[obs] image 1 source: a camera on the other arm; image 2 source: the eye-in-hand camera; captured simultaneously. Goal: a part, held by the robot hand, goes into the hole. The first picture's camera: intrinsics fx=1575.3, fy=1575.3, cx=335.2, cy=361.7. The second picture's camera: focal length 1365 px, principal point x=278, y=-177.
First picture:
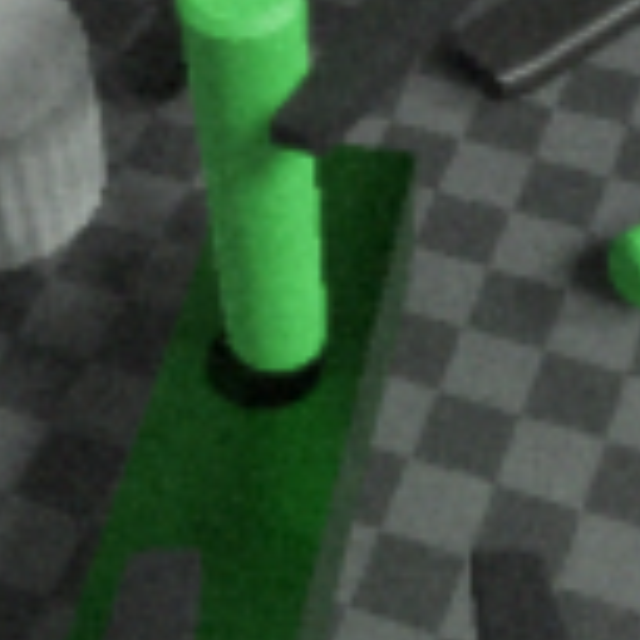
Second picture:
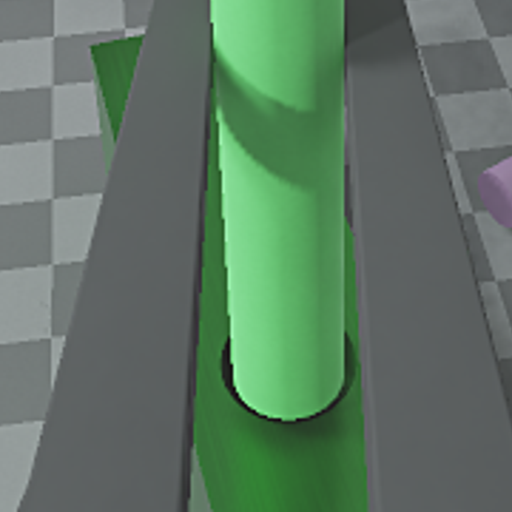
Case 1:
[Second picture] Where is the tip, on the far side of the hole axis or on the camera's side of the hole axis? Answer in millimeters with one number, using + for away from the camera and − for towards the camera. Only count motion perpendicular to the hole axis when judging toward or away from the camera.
-3.5

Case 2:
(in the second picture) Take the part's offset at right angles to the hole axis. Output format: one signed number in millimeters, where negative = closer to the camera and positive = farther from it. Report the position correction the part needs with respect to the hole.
3.5

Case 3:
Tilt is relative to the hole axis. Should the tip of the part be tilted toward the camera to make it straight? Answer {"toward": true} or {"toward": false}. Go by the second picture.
{"toward": false}

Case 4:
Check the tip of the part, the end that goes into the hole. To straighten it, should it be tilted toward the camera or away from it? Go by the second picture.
Away from it
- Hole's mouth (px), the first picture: x=264, y=363
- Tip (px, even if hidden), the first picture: x=277, y=336
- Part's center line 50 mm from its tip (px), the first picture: x=247, y=62
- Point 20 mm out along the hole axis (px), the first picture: x=258, y=262
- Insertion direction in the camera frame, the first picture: [0.00, 0.60, 0.80]
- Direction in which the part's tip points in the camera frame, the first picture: [0.03, 0.56, 0.83]
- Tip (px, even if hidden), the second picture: x=288, y=378
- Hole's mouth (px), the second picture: x=288, y=361
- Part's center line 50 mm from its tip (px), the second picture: x=278, y=25
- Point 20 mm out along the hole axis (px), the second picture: x=285, y=244
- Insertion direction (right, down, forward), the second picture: [0.02, 0.84, 0.54]
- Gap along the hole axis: 1.7 mm
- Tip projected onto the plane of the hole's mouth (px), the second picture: x=289, y=387
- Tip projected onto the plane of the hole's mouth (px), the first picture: x=277, y=344
